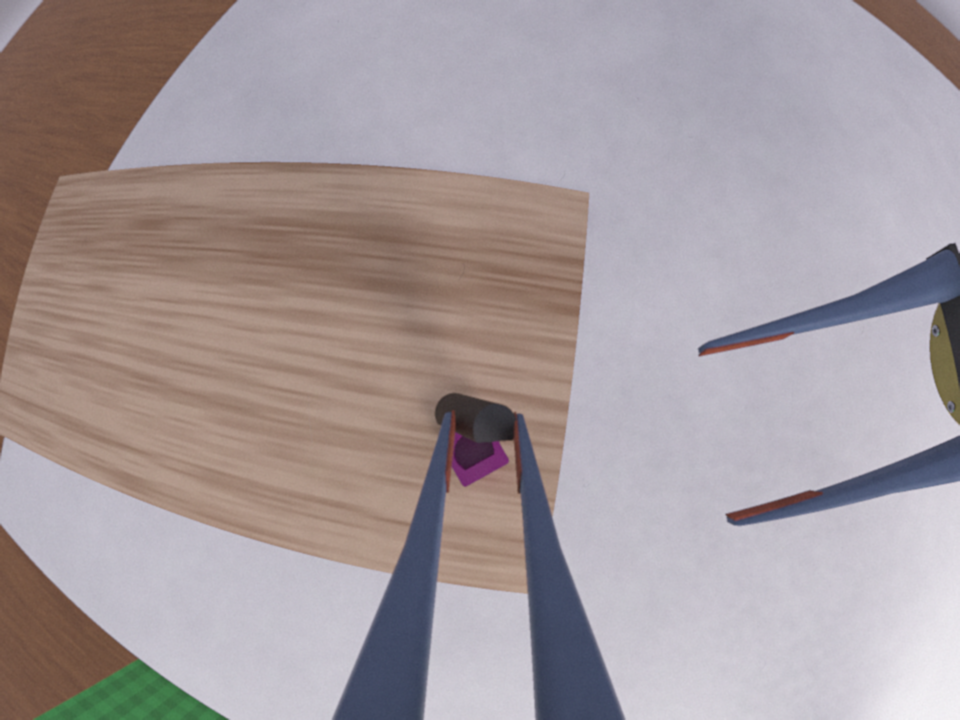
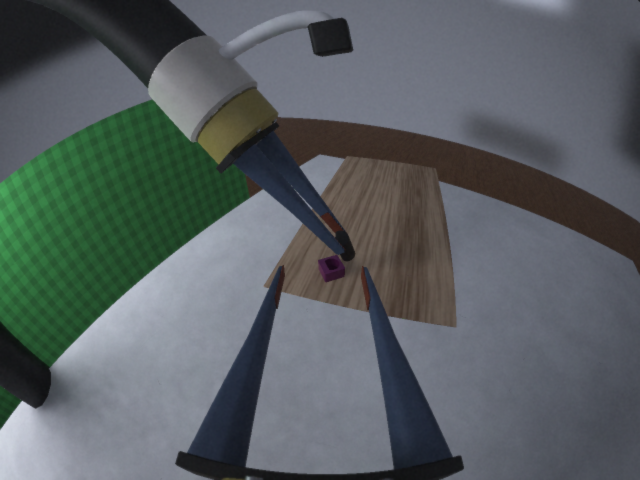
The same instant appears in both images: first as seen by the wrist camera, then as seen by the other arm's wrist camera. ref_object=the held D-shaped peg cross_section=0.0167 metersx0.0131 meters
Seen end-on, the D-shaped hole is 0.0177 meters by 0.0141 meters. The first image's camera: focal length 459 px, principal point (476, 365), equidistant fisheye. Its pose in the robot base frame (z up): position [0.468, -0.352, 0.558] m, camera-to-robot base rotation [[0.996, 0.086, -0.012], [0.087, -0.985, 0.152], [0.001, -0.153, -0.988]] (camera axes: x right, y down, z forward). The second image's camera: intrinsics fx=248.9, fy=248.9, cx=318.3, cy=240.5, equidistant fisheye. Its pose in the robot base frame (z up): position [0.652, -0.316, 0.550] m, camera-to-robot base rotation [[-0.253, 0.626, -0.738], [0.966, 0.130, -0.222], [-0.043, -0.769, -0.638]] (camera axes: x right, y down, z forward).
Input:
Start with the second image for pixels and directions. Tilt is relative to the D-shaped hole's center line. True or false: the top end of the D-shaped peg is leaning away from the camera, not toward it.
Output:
False
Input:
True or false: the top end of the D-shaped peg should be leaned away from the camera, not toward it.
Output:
True
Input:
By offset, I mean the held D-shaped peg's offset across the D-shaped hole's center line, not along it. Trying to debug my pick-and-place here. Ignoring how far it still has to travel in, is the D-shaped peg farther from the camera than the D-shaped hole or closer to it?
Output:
Farther
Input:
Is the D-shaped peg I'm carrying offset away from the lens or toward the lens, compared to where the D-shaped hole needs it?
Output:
It's offset away from the lens.
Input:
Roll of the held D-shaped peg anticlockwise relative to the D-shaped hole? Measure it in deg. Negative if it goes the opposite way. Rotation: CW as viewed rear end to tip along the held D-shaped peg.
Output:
-30
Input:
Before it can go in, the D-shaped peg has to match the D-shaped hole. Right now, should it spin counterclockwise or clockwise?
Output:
counterclockwise
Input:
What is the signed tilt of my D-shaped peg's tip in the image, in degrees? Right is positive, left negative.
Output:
13°
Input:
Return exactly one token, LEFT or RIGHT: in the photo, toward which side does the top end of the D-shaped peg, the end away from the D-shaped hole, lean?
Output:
LEFT
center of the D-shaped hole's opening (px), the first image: (474, 451)
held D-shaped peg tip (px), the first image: (453, 412)
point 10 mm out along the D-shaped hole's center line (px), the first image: (473, 452)
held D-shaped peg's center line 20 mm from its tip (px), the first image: (473, 419)
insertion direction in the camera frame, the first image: [0.00, 0.15, 0.99]
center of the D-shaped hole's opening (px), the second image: (331, 264)
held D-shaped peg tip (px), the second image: (347, 254)
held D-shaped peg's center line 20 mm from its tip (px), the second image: (343, 246)
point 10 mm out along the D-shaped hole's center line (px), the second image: (331, 257)
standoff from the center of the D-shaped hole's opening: 8.8 mm
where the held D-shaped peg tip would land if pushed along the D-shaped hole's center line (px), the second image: (347, 260)
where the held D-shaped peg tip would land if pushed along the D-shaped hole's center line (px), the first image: (454, 413)
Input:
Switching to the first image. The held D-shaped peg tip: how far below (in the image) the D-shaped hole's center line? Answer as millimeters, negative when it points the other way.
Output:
-16.5
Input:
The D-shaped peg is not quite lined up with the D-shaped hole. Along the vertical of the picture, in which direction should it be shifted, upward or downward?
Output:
Downward
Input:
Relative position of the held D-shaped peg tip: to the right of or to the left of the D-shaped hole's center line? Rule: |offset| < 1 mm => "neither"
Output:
left
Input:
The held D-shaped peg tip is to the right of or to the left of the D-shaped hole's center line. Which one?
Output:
left
